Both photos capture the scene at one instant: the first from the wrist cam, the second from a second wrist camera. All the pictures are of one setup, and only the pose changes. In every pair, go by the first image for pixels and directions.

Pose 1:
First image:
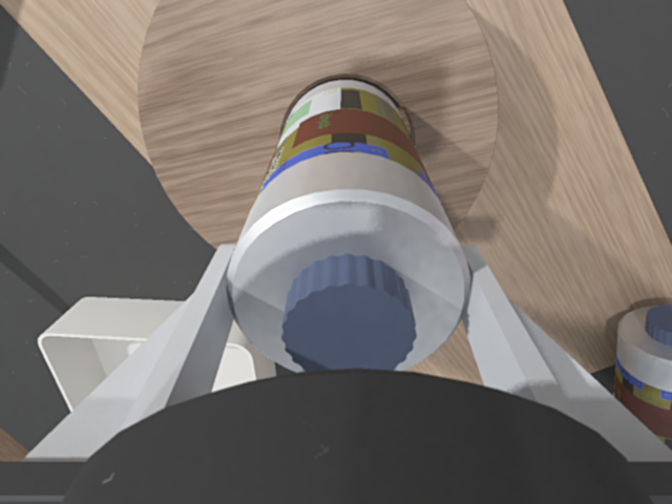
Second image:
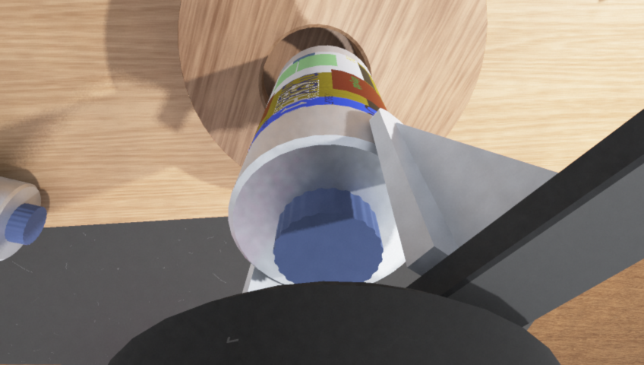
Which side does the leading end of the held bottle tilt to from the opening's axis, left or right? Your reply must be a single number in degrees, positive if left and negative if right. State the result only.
7
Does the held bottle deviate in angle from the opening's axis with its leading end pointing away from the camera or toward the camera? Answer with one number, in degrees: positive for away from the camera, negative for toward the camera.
-2
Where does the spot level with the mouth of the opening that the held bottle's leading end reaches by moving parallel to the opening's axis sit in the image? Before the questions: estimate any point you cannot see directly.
(347, 137)

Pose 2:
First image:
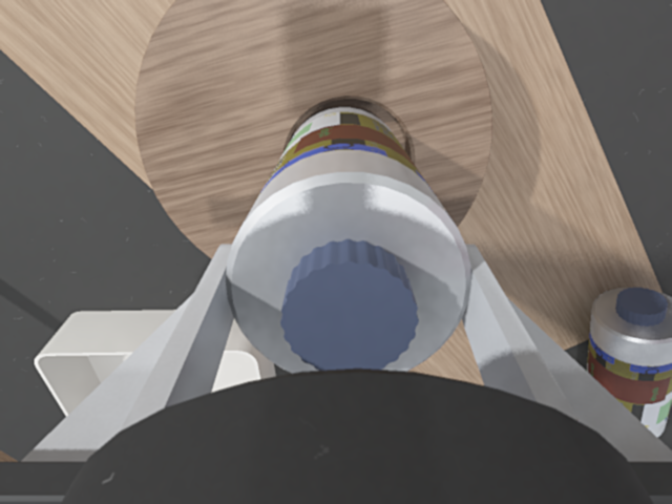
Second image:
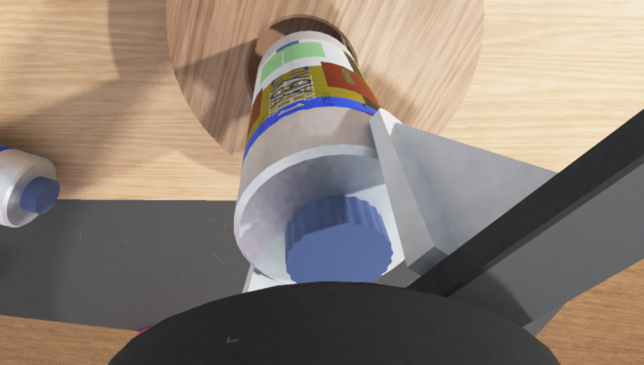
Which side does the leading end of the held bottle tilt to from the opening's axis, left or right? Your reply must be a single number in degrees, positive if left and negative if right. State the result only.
0
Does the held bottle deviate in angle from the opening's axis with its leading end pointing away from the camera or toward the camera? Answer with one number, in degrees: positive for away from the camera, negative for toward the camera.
7
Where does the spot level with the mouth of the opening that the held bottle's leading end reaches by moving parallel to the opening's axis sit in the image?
(343, 158)

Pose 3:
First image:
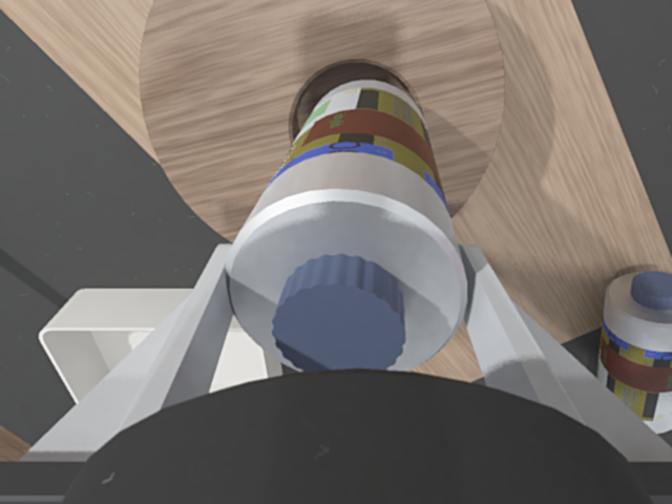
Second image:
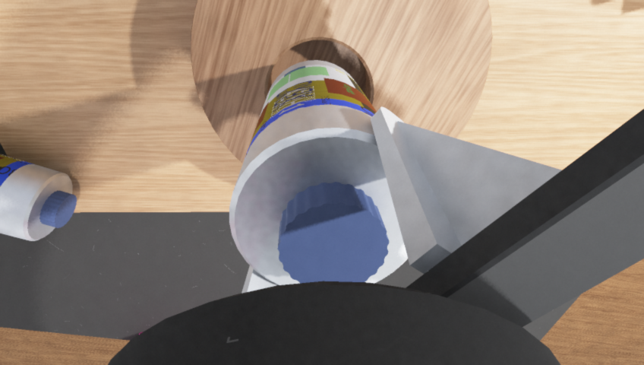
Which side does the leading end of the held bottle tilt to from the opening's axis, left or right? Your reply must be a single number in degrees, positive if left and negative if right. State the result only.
-4
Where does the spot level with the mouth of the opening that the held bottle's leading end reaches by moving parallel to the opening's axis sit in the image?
(365, 132)

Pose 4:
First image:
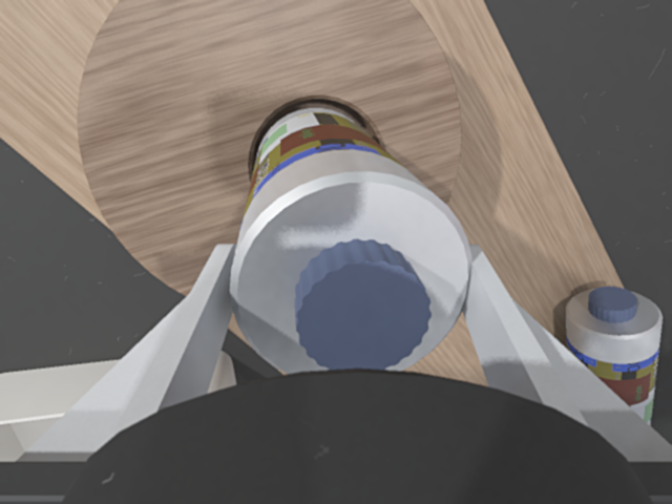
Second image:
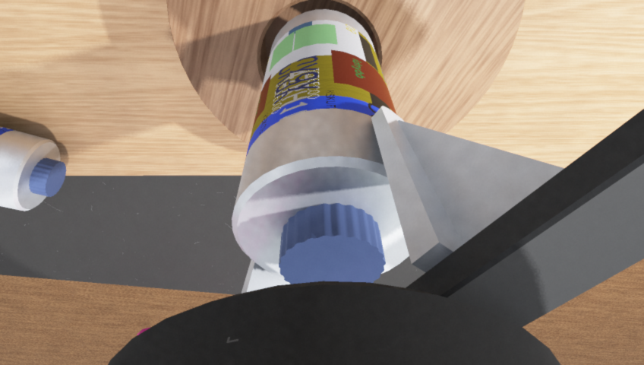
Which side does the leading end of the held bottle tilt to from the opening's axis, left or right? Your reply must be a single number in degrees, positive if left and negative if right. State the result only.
0
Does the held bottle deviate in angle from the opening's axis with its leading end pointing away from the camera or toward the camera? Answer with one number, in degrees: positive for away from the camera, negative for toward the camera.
0
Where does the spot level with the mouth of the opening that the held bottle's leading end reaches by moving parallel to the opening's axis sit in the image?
(315, 168)

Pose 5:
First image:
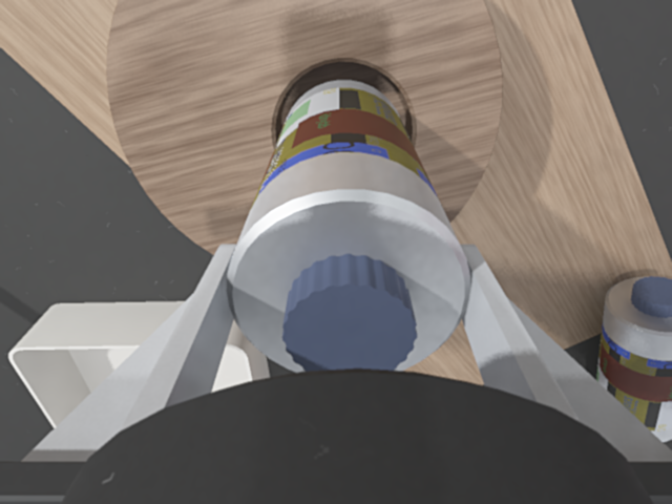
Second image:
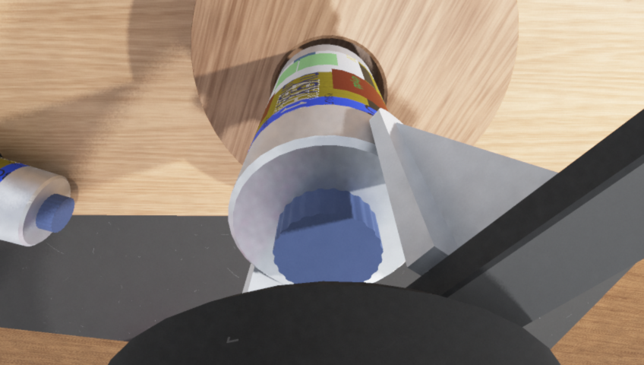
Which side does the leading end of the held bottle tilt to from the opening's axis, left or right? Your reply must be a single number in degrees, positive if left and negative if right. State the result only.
0
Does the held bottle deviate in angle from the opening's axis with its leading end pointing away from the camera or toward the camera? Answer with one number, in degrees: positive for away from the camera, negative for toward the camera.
0
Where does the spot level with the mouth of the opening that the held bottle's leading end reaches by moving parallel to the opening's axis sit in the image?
(343, 142)

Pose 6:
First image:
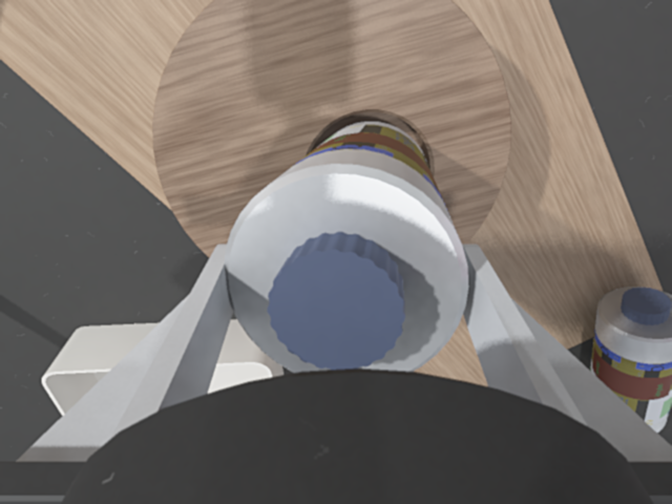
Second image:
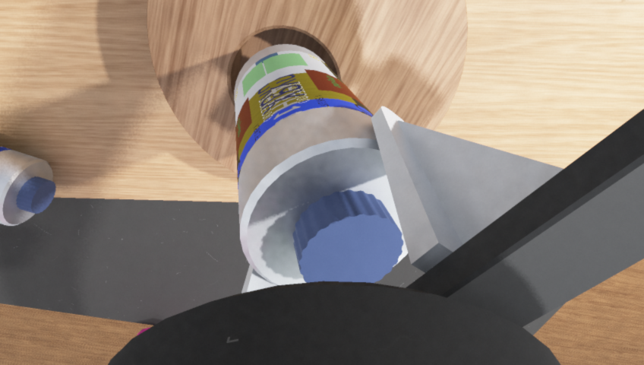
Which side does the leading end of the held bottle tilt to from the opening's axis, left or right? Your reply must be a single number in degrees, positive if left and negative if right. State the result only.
-6
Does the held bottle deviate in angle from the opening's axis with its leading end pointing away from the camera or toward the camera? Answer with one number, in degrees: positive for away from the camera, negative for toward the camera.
14
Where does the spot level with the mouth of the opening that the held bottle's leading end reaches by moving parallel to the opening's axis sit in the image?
(367, 172)
